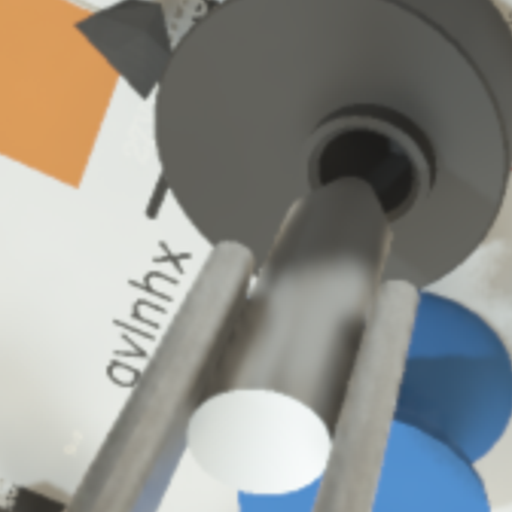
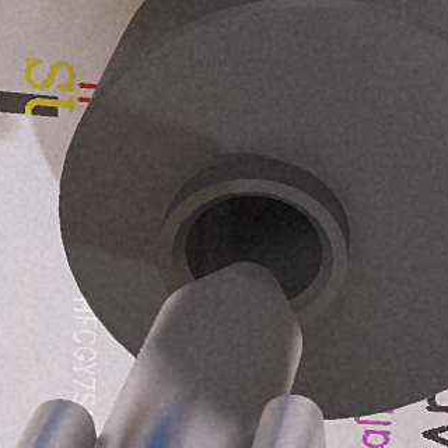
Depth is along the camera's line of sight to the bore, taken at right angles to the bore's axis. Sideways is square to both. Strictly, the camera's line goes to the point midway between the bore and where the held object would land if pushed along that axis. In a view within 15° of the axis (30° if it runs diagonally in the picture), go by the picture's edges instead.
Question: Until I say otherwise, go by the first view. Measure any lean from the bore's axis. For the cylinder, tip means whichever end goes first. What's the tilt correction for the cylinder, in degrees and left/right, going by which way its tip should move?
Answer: 5.6° right
